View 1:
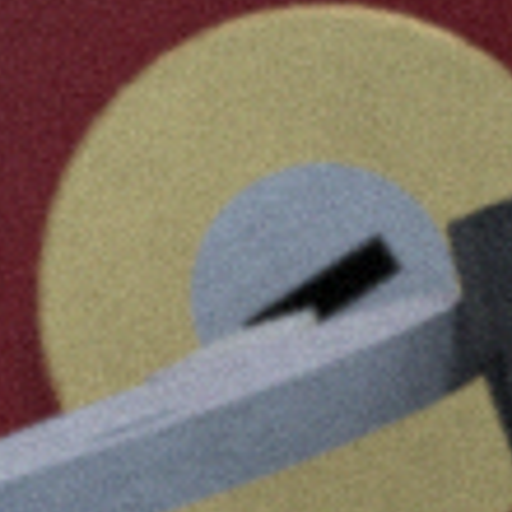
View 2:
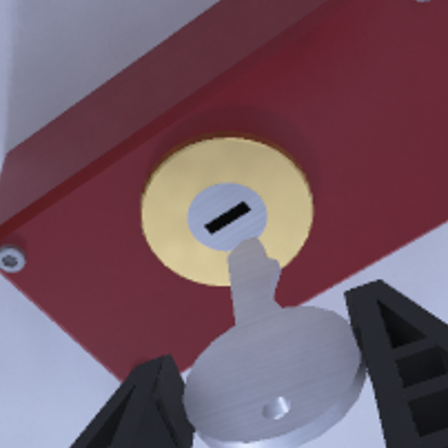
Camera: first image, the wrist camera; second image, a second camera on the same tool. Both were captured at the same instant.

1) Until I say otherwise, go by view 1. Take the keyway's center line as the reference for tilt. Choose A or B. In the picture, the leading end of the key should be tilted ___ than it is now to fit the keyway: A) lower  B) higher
A
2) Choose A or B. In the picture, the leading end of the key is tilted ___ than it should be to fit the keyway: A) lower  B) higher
B
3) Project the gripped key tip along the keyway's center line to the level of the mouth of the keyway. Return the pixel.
(257, 336)
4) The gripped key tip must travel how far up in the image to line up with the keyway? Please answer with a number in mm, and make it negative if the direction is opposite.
2.2
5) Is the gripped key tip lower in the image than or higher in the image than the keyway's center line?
Lower
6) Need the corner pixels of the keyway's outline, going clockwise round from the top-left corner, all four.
(241, 322), (379, 231), (404, 269), (266, 360)
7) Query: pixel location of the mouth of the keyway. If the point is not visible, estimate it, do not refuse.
(322, 296)
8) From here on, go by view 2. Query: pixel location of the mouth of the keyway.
(227, 217)
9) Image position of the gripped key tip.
(251, 243)
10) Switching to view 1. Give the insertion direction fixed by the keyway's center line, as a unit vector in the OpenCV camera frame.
[0.08, -0.10, 0.99]
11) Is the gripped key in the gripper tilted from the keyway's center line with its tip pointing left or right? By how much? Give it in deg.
Right, 2°
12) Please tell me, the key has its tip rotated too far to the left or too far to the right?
Too far to the right.
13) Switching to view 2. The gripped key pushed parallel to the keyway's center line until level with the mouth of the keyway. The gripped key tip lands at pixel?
(247, 206)
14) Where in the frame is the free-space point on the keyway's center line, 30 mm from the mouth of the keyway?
(235, 322)
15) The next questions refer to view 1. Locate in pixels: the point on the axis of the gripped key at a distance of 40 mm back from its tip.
(156, 451)
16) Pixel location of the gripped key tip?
(244, 350)
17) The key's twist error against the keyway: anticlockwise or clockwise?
The twist error is clockwise.
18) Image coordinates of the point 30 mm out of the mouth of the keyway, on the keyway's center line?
(300, 330)
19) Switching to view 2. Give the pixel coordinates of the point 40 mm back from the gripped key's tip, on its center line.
(277, 399)
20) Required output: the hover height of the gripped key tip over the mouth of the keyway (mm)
11.6 mm
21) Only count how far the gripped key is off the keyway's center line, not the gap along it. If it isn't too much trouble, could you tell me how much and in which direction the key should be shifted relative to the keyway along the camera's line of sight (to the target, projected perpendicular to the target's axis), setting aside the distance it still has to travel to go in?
2.0 mm away from the camera
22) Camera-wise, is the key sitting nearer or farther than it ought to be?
nearer
